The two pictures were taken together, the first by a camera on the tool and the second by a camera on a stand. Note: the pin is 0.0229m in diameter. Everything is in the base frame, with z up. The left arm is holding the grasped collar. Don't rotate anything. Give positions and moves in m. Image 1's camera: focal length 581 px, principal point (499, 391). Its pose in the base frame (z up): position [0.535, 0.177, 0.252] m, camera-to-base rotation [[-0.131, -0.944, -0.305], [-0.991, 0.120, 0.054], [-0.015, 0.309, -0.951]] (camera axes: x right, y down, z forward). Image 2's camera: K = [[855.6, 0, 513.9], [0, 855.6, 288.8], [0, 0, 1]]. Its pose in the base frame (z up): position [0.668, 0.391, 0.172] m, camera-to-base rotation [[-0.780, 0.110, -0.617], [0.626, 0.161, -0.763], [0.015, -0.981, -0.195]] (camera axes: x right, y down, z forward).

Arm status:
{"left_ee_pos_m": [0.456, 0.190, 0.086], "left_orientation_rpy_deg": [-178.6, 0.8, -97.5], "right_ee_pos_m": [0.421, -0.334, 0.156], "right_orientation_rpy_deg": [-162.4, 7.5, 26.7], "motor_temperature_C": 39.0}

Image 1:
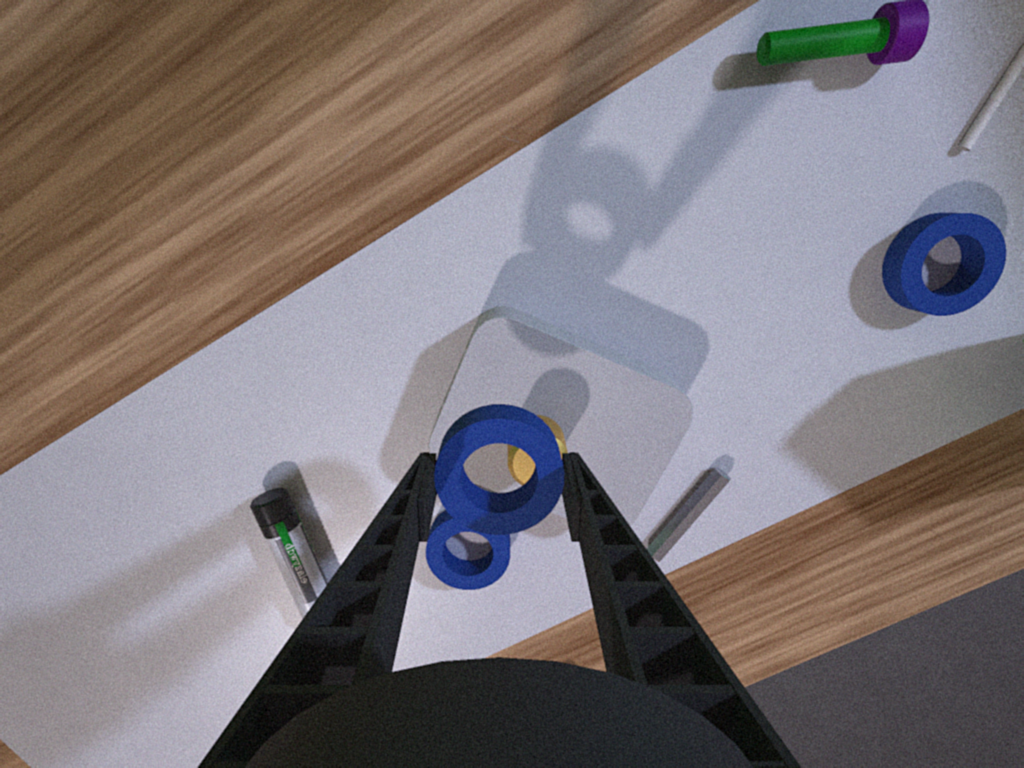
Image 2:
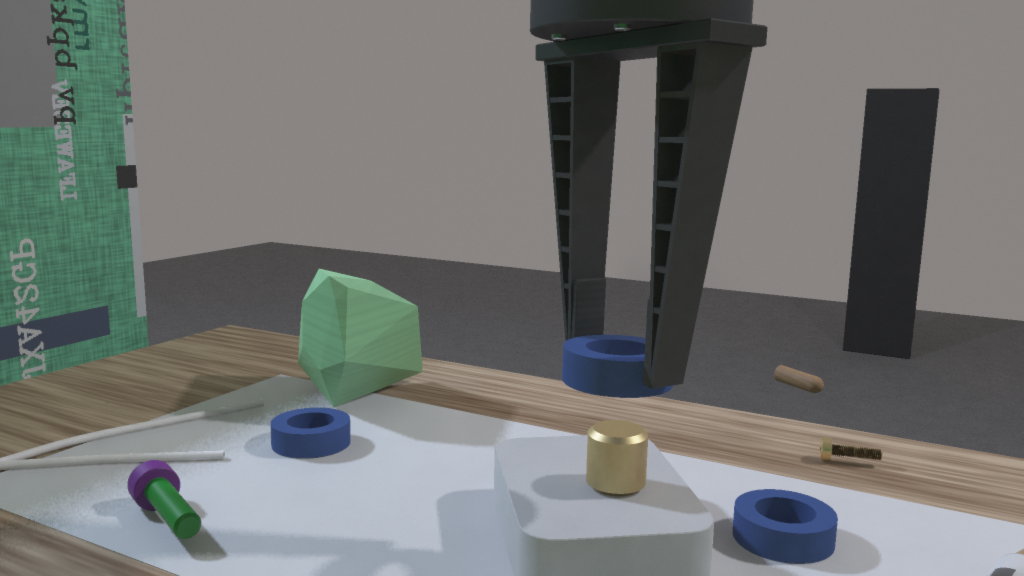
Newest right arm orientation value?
[-162.4, 7.5, 26.7]

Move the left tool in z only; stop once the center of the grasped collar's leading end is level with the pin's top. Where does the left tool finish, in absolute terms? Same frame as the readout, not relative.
[0.456, 0.190, 0.062]

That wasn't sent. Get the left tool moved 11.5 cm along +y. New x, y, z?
[0.456, 0.305, 0.086]
